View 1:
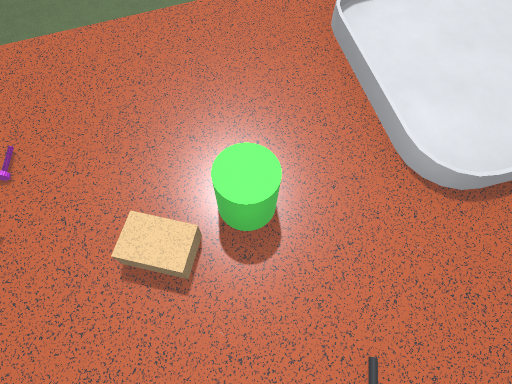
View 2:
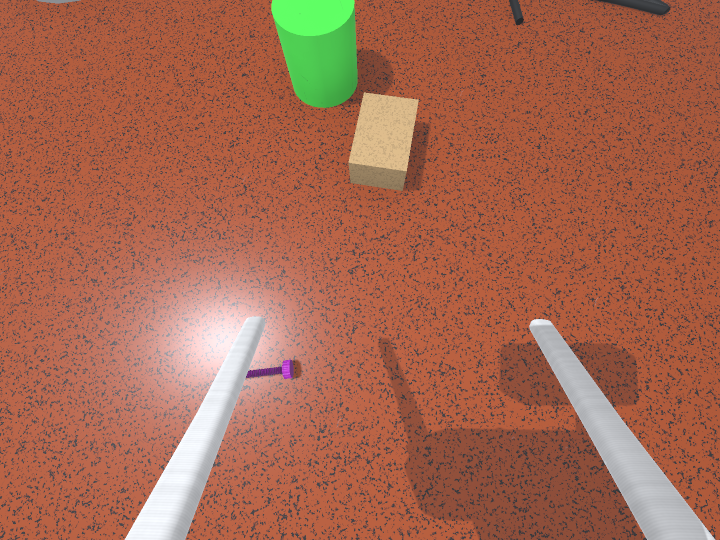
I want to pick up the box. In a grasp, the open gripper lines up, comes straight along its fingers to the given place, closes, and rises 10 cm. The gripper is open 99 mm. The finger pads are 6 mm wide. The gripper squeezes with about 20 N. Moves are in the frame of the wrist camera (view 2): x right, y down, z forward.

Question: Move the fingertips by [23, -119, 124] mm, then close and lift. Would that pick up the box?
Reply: Yes

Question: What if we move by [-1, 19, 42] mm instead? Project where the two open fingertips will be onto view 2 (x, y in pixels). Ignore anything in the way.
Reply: [287, 344] and [482, 347]

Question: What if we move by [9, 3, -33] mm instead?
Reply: [260, 352] and [632, 357]

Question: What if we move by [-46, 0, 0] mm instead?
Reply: [143, 321] and [405, 324]

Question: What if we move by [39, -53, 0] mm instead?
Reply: [367, 181] and [635, 180]

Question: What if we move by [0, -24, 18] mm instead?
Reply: [277, 258] and [507, 259]

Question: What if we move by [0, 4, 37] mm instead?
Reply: [287, 316] and [488, 318]

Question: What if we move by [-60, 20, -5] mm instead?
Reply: [97, 379] and [369, 383]

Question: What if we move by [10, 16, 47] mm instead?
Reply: [311, 336] and [500, 338]
